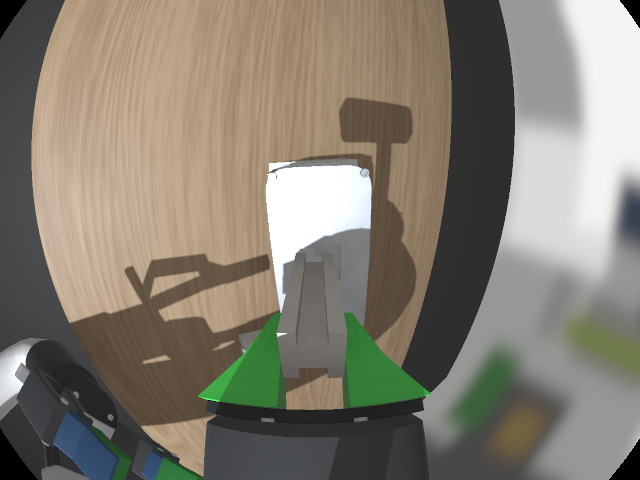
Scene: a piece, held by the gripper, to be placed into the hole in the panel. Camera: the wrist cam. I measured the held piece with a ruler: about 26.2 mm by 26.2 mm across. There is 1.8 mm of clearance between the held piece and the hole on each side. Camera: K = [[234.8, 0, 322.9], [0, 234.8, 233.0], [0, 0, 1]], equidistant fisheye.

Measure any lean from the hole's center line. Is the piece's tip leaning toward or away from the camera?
It's leaning away from the camera.
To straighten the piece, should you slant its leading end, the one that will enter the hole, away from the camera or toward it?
toward
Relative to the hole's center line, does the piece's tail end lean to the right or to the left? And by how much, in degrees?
Left, 4°
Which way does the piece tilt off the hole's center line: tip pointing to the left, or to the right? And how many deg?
Right, 4°
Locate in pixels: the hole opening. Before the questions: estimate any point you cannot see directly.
(320, 265)
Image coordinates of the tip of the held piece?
(314, 269)
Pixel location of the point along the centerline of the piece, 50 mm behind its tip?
(313, 306)
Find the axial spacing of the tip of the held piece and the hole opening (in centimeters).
0.47 cm
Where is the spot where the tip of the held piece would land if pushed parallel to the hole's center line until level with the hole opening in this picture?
(313, 266)
